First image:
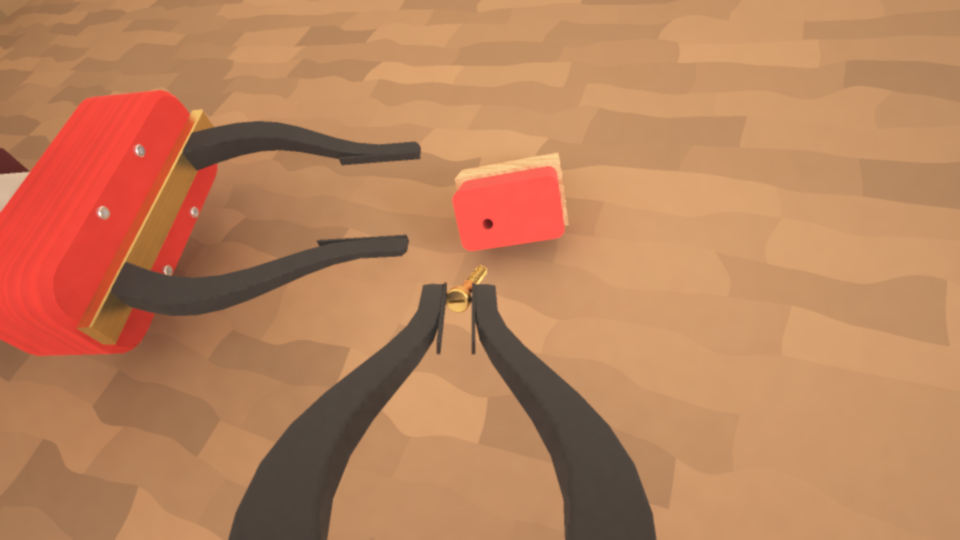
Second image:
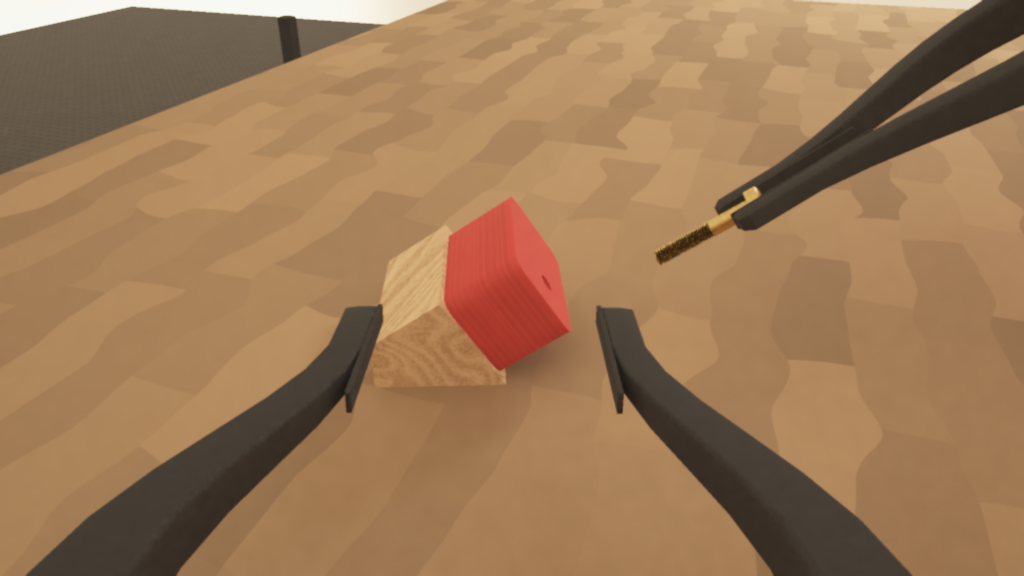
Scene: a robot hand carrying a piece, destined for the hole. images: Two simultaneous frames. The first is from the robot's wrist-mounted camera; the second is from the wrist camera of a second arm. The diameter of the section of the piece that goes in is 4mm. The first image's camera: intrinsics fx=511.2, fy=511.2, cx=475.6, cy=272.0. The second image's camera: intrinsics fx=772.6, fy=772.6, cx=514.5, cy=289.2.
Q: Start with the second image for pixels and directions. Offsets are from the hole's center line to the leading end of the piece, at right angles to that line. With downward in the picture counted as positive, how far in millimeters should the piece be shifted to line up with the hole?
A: -8 mm
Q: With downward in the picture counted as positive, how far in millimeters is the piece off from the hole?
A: +8 mm
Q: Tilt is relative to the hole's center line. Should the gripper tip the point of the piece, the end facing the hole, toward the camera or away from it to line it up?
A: Toward the camera
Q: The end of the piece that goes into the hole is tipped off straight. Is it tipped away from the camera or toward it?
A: away
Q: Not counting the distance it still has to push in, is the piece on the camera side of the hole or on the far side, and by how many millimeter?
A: On the far side, 3 mm.
